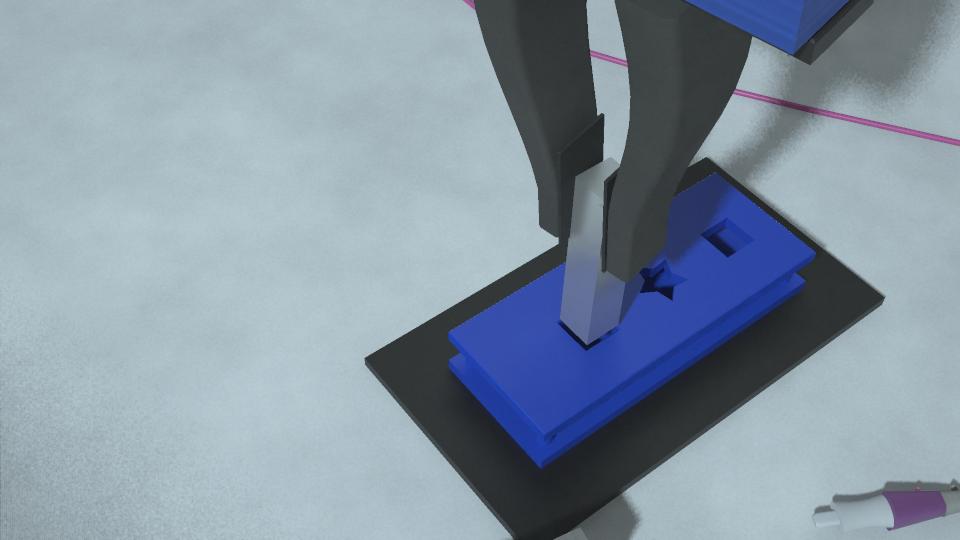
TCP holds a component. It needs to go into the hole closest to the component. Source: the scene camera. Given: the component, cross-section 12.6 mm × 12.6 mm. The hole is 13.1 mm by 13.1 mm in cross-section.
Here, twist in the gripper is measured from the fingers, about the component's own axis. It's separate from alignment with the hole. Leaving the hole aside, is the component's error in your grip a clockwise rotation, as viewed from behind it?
Yes
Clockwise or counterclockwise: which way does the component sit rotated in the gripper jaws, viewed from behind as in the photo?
Clockwise
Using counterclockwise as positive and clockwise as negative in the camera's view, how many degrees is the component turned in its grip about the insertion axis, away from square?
-9.8°
